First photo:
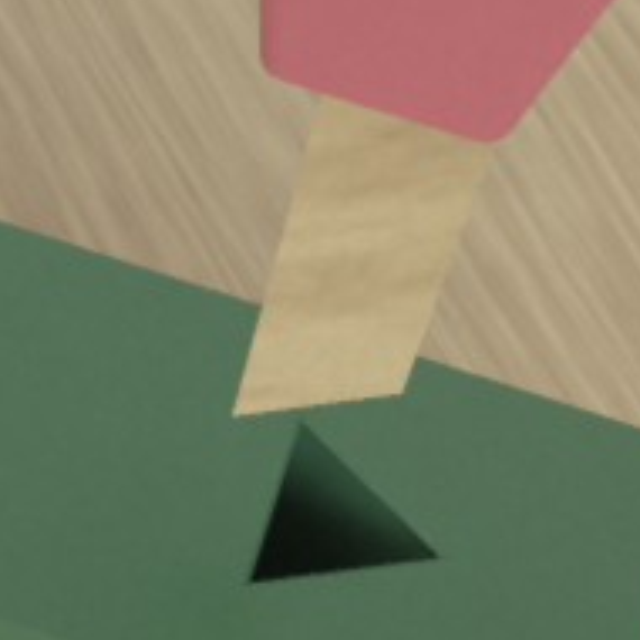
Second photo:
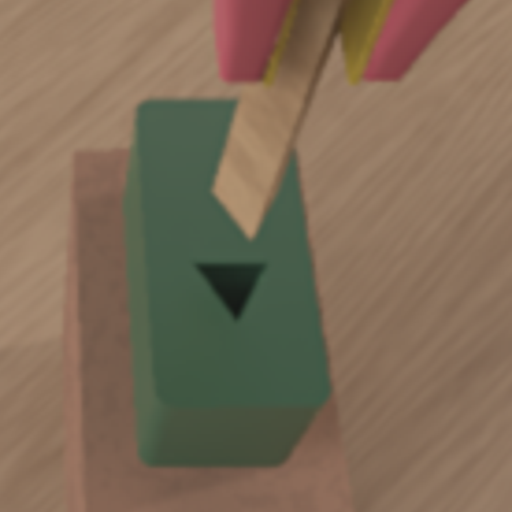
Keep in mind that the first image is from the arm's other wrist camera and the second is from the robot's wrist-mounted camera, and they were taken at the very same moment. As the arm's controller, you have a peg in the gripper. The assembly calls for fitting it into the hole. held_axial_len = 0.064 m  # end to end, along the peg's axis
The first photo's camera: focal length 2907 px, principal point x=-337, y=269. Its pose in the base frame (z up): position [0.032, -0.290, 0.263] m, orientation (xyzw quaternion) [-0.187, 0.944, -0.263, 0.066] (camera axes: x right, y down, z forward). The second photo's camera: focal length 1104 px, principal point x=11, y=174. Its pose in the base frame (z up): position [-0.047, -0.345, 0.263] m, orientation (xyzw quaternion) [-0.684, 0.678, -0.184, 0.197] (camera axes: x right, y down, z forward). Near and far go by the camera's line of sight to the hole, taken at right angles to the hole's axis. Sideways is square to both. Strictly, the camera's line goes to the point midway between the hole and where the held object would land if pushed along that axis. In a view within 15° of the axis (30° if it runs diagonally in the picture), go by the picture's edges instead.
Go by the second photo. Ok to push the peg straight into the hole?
No. Move the peg 2 mm right and 4 mm toward the camera. Then push it straight in.

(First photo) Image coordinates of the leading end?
x=304, y=361

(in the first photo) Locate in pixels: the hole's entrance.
x=330, y=518

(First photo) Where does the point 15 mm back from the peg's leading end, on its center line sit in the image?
x=350, y=214

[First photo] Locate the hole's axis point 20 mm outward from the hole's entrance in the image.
x=393, y=352

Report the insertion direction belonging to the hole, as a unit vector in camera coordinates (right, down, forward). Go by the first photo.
[0.03, 0.52, 0.85]

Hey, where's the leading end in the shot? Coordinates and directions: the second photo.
x=247, y=207

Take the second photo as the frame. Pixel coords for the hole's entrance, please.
x=232, y=281

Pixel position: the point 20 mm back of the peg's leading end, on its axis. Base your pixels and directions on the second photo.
x=274, y=130

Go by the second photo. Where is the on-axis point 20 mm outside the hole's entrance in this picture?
x=255, y=220

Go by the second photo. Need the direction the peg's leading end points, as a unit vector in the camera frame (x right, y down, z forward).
[0.01, 0.53, 0.85]

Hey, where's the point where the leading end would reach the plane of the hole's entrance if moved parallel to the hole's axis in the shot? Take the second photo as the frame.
x=230, y=257

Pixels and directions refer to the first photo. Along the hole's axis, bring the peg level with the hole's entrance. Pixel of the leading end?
x=261, y=494
